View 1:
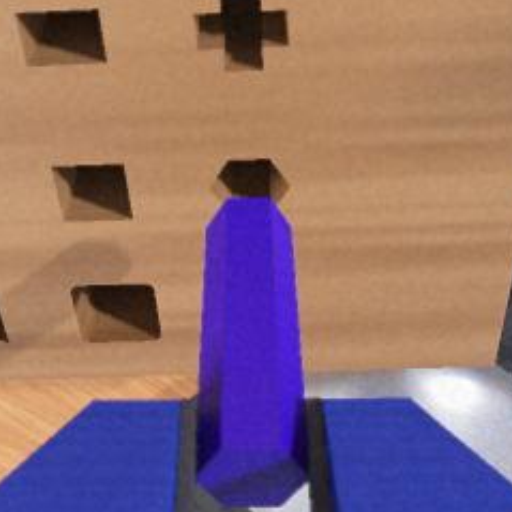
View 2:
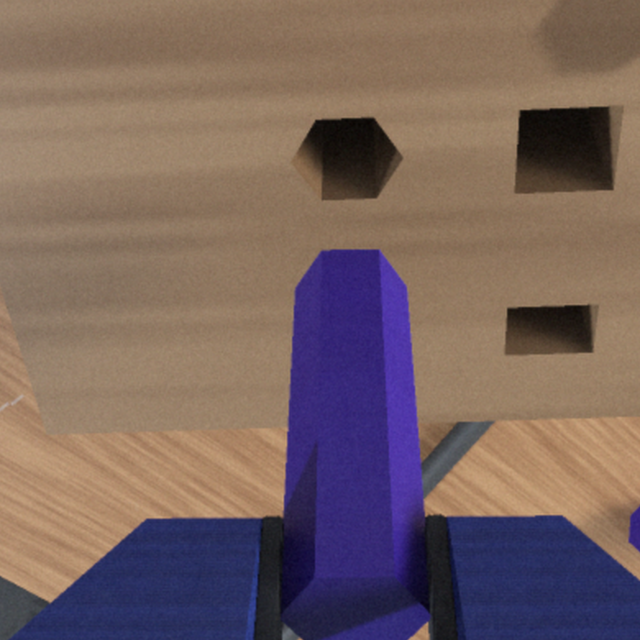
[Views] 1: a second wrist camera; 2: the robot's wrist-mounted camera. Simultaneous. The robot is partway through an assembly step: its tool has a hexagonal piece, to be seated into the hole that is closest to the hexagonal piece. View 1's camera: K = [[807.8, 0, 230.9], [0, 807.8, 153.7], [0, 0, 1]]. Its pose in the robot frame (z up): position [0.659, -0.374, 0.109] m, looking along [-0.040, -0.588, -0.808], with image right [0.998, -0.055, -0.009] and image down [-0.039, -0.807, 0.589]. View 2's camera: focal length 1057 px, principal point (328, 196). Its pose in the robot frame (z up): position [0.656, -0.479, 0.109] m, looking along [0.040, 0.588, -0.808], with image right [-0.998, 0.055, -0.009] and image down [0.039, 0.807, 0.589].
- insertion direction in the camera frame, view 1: [0.01, -0.59, 0.81]
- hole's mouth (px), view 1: (250, 187)
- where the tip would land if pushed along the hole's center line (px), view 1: (247, 159)
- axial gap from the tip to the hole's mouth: 11.1 mm
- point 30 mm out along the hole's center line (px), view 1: (253, 415)
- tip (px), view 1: (248, 226)
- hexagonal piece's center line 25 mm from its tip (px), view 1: (251, 453)
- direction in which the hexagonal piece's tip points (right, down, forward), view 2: [0.01, -0.59, 0.81]
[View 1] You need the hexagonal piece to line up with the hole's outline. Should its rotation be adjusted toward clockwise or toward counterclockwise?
It should be adjusted toward counterclockwise.
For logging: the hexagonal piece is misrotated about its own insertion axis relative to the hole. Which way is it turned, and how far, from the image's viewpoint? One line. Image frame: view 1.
clockwise 2 degrees
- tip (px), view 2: (350, 287)
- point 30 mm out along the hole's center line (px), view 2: (349, 449)
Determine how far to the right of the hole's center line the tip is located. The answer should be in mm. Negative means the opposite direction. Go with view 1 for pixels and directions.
-0.2
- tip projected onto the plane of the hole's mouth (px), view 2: (349, 199)
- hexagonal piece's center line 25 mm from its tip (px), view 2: (354, 583)
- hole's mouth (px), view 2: (346, 160)
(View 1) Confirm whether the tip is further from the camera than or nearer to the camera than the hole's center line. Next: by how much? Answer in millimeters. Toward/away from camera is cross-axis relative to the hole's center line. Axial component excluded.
nearer, 3.9 mm
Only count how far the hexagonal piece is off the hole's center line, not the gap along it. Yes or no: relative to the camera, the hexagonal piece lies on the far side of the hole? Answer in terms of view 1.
No
